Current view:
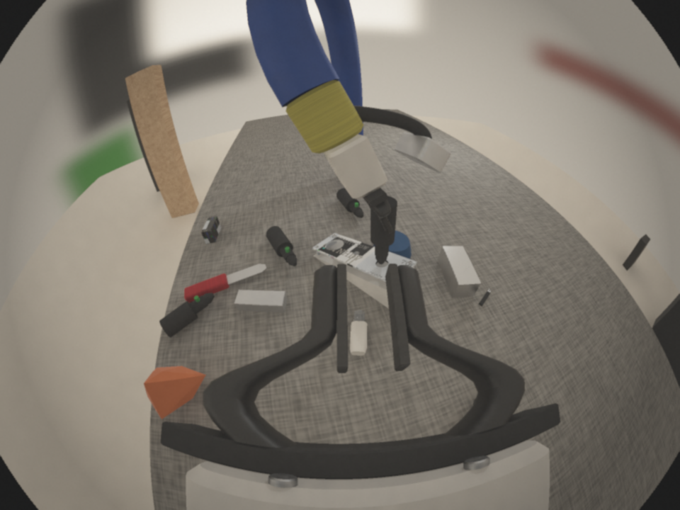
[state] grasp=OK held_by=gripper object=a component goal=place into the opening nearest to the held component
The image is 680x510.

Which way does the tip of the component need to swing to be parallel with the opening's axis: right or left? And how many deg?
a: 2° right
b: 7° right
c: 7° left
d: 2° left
b
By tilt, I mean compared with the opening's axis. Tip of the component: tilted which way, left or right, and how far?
7° to the left
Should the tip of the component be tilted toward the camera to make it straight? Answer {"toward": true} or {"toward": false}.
{"toward": true}
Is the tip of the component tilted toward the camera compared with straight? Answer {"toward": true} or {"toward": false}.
{"toward": false}
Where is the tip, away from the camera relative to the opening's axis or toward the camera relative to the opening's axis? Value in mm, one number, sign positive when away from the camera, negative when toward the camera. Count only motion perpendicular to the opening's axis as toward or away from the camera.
-1.9
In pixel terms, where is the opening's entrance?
(381, 263)
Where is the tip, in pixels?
(381, 262)
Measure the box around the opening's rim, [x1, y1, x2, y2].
[375, 259, 388, 267]
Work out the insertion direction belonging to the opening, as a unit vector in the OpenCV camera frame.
[0.18, 0.80, 0.58]
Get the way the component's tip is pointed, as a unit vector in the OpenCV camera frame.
[0.07, 0.73, 0.68]
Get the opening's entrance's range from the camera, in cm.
28.5 cm
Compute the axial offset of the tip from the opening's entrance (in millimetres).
2.5
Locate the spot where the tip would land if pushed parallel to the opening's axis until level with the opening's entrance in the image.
(381, 264)
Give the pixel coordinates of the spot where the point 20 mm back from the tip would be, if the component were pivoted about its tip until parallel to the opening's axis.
(379, 248)
